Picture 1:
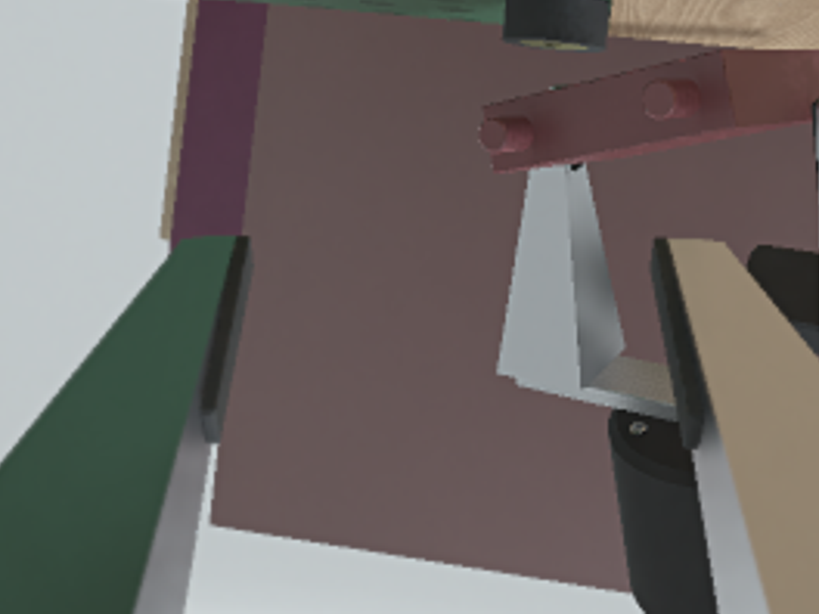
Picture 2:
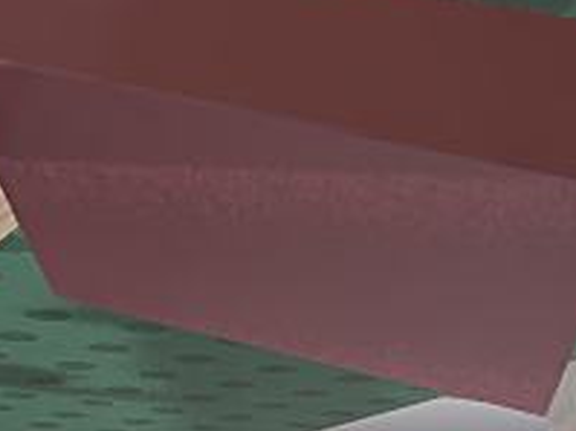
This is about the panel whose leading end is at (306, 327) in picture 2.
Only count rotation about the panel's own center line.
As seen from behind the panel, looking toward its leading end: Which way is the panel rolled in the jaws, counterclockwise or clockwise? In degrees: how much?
clockwise, 14°
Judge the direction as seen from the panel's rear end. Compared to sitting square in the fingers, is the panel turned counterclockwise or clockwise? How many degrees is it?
clockwise, 14°
